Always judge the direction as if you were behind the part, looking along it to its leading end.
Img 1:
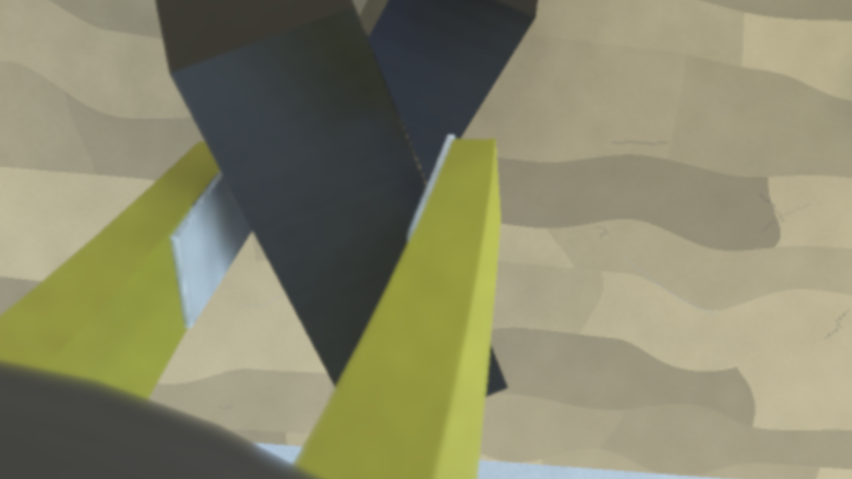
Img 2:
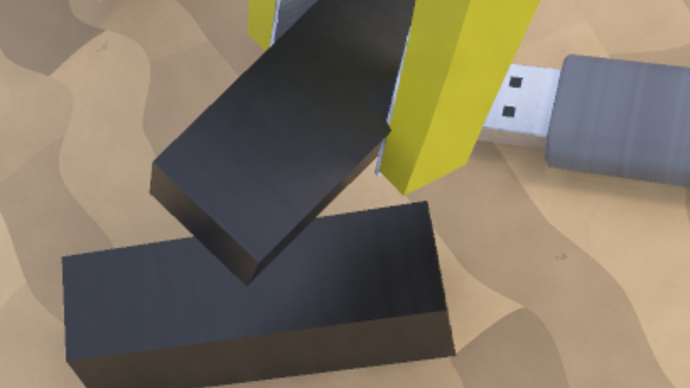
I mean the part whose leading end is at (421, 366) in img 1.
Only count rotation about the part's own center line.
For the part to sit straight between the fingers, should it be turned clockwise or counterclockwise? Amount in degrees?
Clockwise, 21 degrees
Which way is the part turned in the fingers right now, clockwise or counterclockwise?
Counterclockwise
